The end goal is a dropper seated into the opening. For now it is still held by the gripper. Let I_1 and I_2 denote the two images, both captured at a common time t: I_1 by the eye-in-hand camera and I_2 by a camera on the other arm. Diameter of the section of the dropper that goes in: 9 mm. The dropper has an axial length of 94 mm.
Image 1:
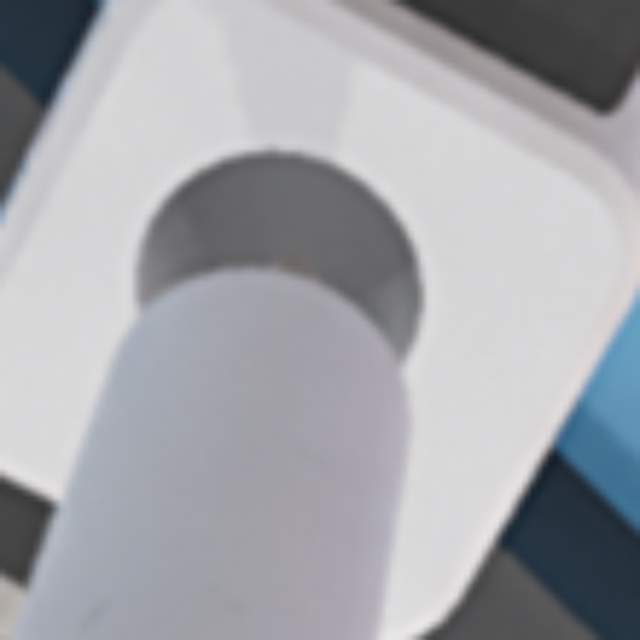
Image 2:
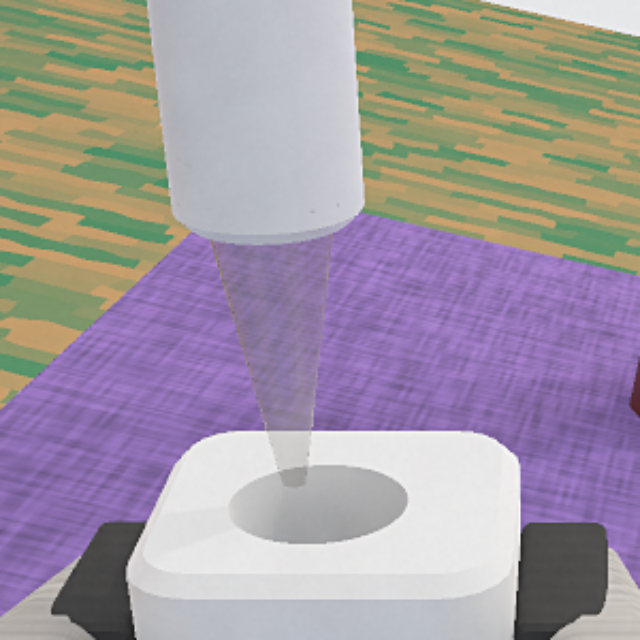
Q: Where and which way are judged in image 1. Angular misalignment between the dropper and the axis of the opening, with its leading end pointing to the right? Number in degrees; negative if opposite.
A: 0
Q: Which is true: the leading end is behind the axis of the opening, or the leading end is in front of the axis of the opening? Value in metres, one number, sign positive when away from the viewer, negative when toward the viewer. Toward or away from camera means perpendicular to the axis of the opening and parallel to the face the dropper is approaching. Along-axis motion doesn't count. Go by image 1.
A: -0.002
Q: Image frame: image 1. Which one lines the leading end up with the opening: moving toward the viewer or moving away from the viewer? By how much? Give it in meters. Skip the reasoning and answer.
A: away, 0.002 m
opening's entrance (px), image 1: [279, 291]
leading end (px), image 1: [295, 272]
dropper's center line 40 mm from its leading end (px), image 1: [218, 571]
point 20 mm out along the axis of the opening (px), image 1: [243, 428]
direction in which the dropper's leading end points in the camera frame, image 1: [-0.03, -0.45, 0.89]
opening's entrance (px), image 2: [318, 502]
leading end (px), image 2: [294, 482]
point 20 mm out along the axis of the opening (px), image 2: [297, 250]
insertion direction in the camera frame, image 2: [-0.01, 0.86, 0.50]
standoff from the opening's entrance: 0.002 m
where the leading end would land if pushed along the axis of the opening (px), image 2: [295, 502]
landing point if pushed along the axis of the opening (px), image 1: [297, 261]
